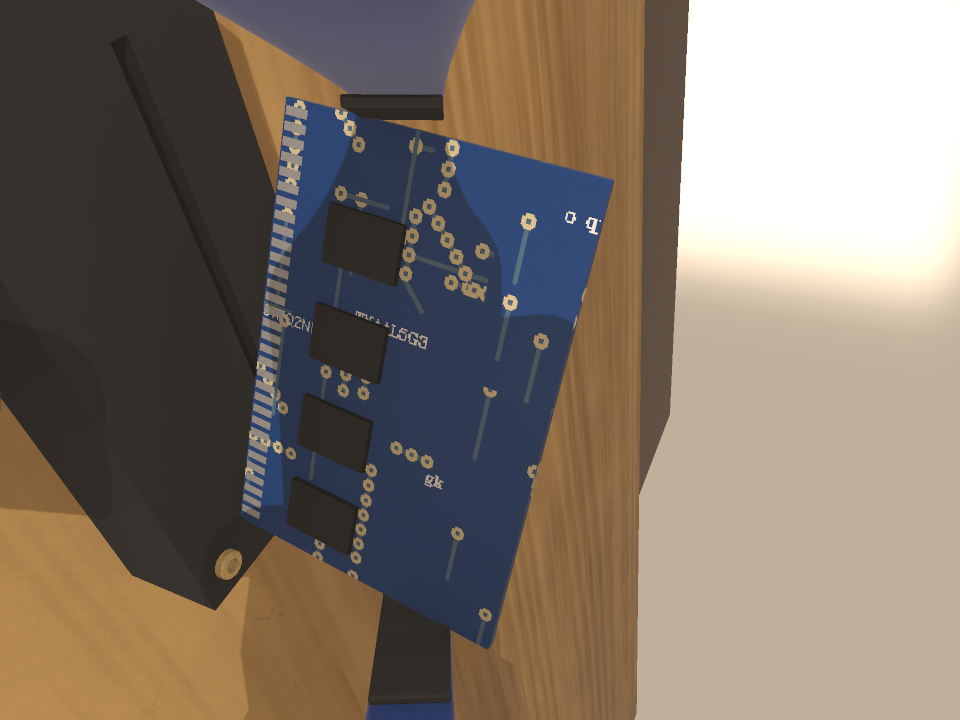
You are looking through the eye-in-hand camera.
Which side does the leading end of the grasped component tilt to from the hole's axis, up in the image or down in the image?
up
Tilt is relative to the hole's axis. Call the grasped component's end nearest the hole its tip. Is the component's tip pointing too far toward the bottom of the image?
No
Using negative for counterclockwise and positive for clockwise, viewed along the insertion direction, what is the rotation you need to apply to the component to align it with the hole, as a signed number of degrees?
-26°
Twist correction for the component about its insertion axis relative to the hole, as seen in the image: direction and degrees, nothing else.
counterclockwise 26°
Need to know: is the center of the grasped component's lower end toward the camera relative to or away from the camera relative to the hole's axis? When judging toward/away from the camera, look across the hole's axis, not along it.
away
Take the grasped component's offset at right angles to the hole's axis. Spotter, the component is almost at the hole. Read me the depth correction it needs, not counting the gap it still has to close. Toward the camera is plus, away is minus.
+5.3 mm
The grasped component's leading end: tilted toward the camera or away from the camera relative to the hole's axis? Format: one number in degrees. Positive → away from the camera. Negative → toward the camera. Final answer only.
-2
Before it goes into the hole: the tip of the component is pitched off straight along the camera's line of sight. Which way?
Toward the lens
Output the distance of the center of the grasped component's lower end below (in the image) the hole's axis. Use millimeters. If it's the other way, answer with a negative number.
5.7
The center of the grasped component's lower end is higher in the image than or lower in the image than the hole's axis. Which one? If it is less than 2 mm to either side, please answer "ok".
lower
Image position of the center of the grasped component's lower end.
(263, 326)
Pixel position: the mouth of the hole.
(219, 277)
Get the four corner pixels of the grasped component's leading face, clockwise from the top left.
(284, 105), (292, 106), (247, 506), (240, 510)
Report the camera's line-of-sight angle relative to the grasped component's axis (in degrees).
52 degrees
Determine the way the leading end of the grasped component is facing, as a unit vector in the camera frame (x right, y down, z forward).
[-0.87, -0.33, 0.36]
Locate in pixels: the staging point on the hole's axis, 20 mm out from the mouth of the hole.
(333, 299)
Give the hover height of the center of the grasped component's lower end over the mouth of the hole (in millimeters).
5.0 mm
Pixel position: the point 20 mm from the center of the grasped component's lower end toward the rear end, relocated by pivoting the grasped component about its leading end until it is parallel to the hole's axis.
(377, 350)
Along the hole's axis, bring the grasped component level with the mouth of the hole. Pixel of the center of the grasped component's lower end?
(237, 320)
